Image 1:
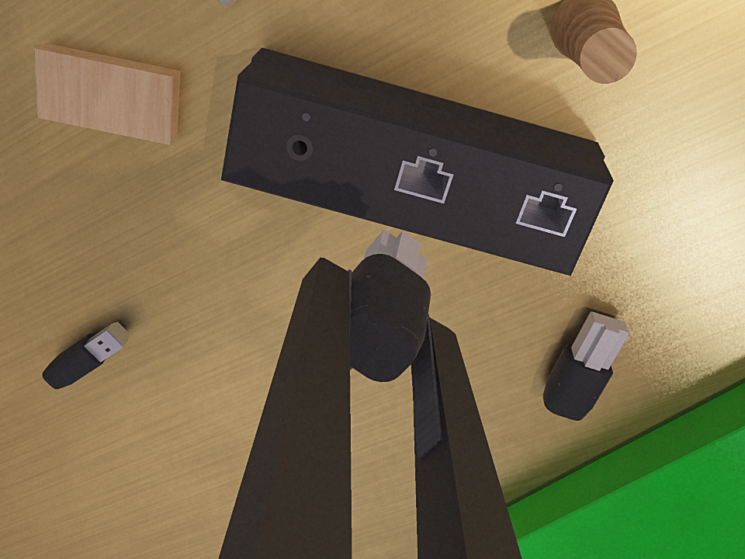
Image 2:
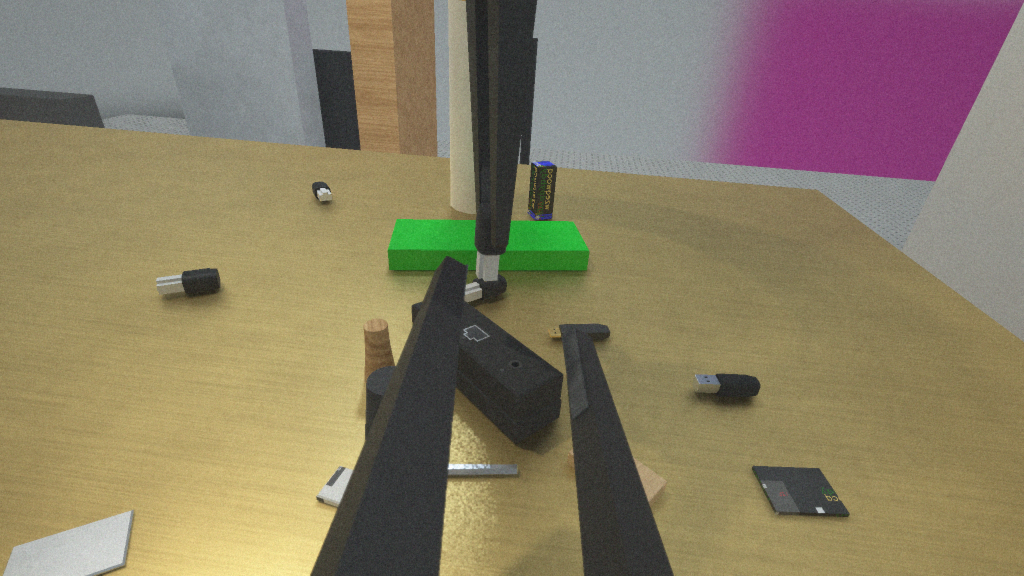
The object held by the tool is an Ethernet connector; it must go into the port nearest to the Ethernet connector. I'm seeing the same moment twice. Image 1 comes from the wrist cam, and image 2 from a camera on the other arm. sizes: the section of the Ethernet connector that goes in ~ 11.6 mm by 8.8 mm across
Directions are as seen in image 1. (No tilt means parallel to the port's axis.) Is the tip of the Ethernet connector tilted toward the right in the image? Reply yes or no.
yes

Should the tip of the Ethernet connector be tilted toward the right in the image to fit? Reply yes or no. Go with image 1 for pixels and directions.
no

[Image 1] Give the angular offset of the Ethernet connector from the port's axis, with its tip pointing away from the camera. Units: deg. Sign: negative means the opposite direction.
-1

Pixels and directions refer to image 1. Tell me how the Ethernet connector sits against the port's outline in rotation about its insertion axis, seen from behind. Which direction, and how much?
Clockwise, 21 degrees

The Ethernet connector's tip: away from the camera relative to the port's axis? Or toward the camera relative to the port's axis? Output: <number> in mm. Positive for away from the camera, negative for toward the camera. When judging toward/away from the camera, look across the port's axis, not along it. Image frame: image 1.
3

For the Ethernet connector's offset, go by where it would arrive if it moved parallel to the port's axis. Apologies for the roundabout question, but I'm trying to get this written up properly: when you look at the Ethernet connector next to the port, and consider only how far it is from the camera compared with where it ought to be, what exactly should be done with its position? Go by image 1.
Move it closer to the camera
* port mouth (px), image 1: [423, 182]
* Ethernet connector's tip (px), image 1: [396, 254]
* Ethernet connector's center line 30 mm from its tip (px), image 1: [378, 331]
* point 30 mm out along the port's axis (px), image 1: [418, 233]
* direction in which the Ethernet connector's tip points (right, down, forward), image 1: [0.14, -0.50, 0.85]
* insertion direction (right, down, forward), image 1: [0.10, -0.49, 0.87]
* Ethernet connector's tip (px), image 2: [487, 275]
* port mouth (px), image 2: [476, 333]
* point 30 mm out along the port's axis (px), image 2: [477, 284]
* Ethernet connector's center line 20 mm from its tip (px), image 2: [490, 239]
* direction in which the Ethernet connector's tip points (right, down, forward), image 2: [-0.10, 0.86, 0.50]
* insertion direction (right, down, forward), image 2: [-0.05, 0.87, 0.49]
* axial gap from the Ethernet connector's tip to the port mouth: 36 mm
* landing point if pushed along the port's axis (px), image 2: [485, 333]
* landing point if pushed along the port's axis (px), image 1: [406, 191]

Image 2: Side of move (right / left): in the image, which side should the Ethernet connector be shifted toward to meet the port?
Left
